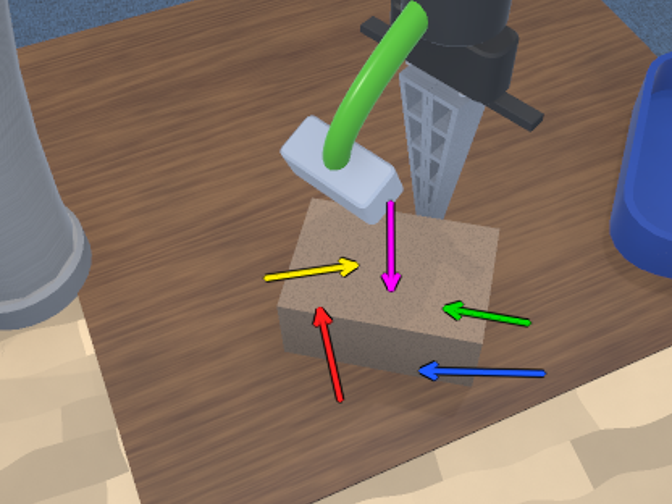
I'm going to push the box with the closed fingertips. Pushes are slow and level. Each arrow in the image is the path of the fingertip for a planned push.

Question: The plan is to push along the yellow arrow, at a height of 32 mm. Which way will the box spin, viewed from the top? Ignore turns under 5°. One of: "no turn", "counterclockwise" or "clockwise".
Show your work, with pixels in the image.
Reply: The push goes from (266, 278) to (355, 265).
In the image, it goes mostly right.
The center of mass is at (390, 291). Projected to the push's height, it's at (390, 284).
The push's line passes above the center of mass.
Pushing right, above the center of mass, turns it clockwise.
Answer: clockwise
